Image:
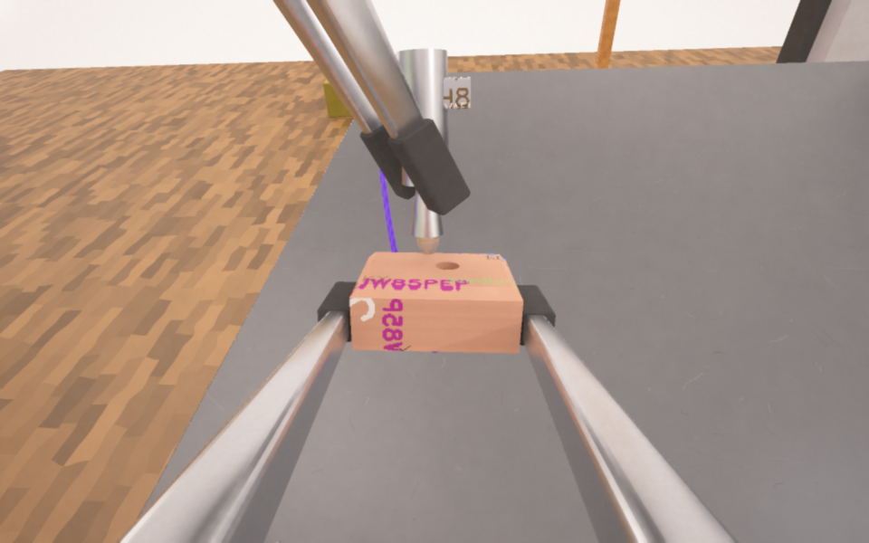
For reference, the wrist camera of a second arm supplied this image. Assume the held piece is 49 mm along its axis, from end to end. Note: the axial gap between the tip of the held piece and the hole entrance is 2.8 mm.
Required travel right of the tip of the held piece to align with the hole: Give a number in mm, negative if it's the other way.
5
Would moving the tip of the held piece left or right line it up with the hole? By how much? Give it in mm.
right, 5 mm
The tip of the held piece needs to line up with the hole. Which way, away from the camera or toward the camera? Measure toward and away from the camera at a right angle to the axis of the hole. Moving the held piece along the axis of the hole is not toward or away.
toward
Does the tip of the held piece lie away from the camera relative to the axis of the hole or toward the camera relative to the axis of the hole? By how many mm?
away, 2 mm
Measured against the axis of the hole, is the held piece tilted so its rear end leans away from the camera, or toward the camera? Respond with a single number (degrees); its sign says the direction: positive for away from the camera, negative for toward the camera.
0.3
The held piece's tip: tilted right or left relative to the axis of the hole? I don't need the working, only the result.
right
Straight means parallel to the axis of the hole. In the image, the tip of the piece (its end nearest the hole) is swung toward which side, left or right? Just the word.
right
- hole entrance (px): [447, 265]
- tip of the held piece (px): [428, 252]
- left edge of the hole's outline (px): [435, 265]
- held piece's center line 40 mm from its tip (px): [422, 92]
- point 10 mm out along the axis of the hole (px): [448, 228]
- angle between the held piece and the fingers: 29.8 deg
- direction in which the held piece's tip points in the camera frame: [0.03, 0.95, 0.32]
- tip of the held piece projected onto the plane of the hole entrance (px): [428, 262]
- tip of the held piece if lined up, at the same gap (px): [447, 255]
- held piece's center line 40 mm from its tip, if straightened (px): [430, 92]
